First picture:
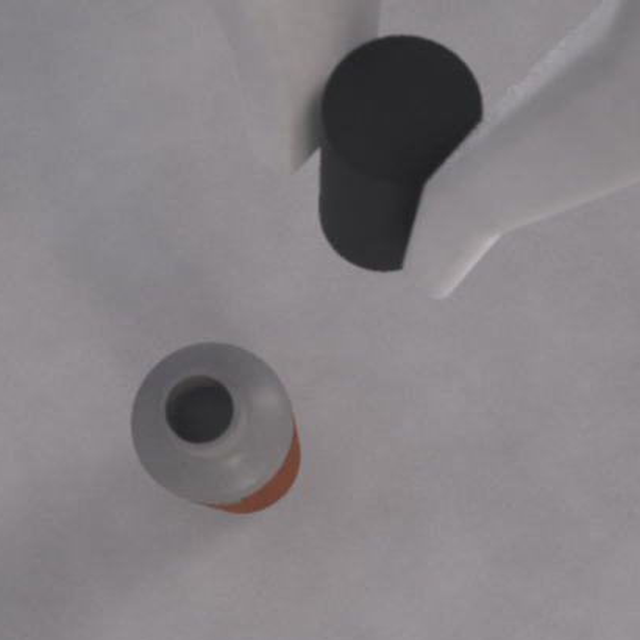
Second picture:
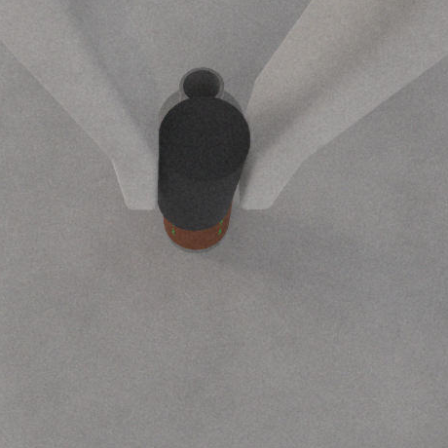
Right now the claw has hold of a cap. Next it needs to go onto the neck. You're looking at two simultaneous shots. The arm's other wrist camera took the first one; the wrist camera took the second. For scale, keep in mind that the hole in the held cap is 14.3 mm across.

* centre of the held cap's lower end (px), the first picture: (383, 210)
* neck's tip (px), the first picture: (199, 409)
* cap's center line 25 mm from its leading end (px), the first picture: (399, 125)
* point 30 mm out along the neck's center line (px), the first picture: (170, 379)
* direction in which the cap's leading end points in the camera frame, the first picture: [0.02, 0.18, 0.98]
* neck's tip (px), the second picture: (201, 85)
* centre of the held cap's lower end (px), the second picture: (194, 195)
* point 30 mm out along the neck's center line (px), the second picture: (205, 1)
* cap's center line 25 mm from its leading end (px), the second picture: (202, 147)
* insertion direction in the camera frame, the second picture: [0.07, 0.26, 0.96]
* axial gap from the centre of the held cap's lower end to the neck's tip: 8.9 mm
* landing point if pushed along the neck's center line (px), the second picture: (193, 211)
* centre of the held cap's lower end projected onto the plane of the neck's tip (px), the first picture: (380, 228)

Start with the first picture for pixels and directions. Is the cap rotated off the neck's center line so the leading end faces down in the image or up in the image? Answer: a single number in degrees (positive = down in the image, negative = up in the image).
6

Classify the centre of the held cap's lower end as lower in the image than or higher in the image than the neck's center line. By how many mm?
higher, 27.0 mm

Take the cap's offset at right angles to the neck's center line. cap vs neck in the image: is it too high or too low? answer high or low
high

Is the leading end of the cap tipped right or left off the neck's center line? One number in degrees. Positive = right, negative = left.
-1

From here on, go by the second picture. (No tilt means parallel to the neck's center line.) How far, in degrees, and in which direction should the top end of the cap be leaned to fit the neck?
3° to the left

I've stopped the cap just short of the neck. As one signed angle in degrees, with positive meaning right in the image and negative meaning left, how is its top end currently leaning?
3°

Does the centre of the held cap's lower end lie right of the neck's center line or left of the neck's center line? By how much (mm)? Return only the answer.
left, 0.9 mm

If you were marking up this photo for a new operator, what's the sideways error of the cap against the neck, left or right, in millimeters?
Left, 0.9 mm
